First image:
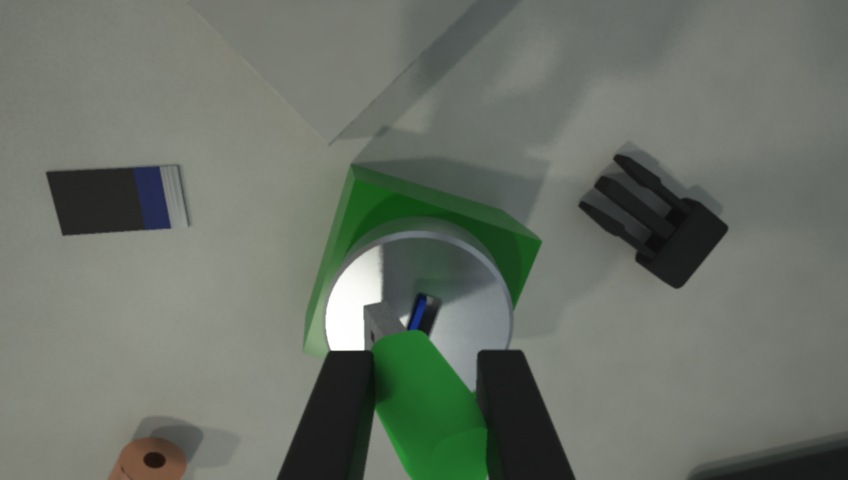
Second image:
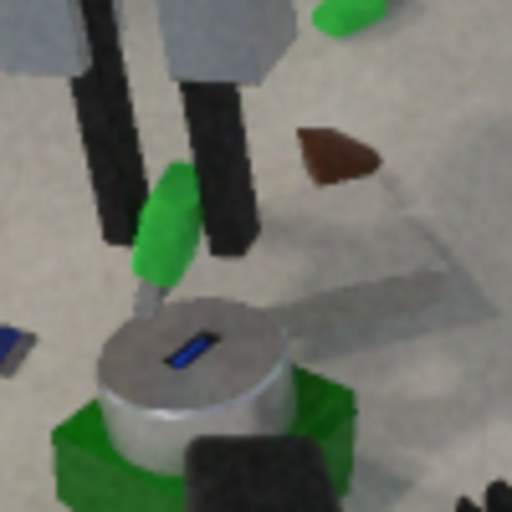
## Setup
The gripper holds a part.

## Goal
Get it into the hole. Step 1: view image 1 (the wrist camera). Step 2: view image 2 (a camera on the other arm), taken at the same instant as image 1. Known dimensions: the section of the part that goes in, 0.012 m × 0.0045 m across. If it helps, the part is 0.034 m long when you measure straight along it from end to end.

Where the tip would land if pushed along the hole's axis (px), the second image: (161, 336)
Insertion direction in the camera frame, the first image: [0.00, -0.25, 0.97]
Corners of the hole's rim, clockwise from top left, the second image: (163, 362), (204, 330), (222, 338), (181, 370)
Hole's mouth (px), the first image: (420, 323)
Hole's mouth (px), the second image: (192, 350)
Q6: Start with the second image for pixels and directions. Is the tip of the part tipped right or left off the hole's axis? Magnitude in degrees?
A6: Left, 16.3 deg
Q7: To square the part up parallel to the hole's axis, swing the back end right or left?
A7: Left
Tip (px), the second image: (154, 298)
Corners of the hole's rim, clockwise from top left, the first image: (418, 293), (441, 300), (422, 353), (399, 346)
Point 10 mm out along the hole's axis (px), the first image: (420, 346)
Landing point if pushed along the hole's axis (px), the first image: (379, 310)
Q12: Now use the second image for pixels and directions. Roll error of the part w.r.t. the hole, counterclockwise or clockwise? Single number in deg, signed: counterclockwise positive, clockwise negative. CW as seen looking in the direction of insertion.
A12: 18.9
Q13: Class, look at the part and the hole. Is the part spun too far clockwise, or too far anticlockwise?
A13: anticlockwise
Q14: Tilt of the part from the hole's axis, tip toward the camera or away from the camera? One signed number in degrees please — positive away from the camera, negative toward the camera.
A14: 19.6
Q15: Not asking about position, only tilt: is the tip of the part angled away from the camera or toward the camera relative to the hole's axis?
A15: Away
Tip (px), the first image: (374, 330)
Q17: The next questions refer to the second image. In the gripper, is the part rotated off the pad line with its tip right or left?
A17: Left
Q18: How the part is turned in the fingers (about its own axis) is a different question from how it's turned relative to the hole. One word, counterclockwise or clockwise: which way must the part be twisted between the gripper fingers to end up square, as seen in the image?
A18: counterclockwise
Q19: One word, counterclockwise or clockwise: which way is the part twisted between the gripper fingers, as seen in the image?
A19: clockwise
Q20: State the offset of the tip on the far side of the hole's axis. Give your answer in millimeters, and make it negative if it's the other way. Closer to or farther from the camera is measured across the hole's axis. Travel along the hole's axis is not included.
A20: 6.8
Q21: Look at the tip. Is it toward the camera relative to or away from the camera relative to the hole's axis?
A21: Away
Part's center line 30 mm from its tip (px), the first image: (446, 444)
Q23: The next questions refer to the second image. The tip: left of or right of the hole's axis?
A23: Left
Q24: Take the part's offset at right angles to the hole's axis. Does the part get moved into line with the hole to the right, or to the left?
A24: right
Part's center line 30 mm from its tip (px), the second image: (178, 199)
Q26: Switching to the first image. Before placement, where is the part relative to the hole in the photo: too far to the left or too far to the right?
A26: It's too far to the left.
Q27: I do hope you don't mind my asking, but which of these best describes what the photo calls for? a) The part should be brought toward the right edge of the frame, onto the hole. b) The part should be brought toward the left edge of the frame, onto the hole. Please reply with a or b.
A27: a
